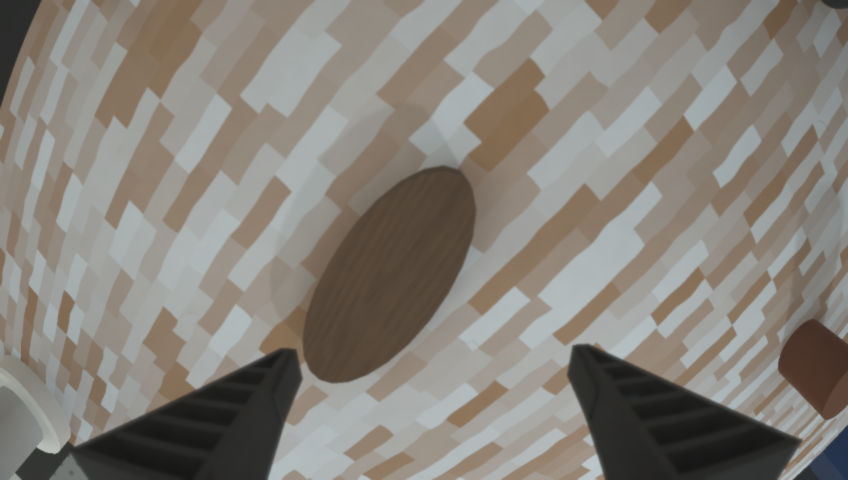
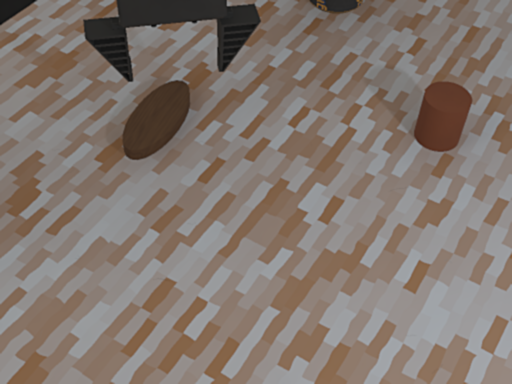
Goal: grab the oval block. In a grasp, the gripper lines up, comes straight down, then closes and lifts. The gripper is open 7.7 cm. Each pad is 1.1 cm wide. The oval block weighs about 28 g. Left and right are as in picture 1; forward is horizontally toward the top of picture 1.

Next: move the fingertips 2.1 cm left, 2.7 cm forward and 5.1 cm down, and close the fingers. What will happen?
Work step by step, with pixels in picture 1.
Open fingertips: (276, 221) and (481, 216)
Their height above the table: 0.8 cm
Way in: clear.
The fingers overlap it by 0.4 cm from their tips.
Width at the pads: 4.1 cm
Once gripped, the pads press on it about 15° from head-on.
Weight: about 28 g
Center of mass: (382, 284), 3.1 cm horizontally from the middle of where it's gripped
The pads can hold that.
Answer: It's held firmly, and lifts cleanly.
